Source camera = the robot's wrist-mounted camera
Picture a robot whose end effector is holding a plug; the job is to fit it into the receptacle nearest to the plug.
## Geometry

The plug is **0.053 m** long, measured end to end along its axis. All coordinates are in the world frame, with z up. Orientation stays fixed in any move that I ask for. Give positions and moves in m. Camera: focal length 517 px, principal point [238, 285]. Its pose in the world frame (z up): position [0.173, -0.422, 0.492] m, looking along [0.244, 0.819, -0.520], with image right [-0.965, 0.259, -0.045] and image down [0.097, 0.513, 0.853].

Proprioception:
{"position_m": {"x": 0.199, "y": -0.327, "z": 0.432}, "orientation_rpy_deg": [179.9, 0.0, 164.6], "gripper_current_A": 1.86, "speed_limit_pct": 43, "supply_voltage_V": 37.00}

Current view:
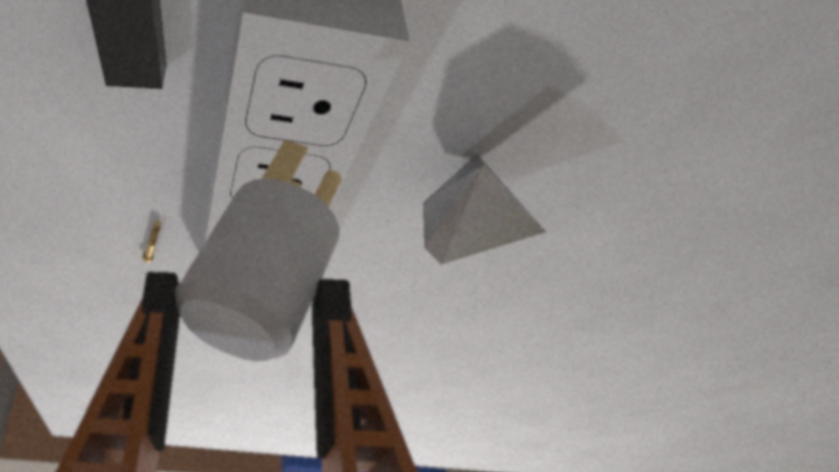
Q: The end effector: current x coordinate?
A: 0.199 m

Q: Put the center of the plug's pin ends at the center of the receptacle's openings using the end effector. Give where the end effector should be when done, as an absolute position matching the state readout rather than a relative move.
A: {"x": 0.202, "y": -0.322, "z": 0.400}
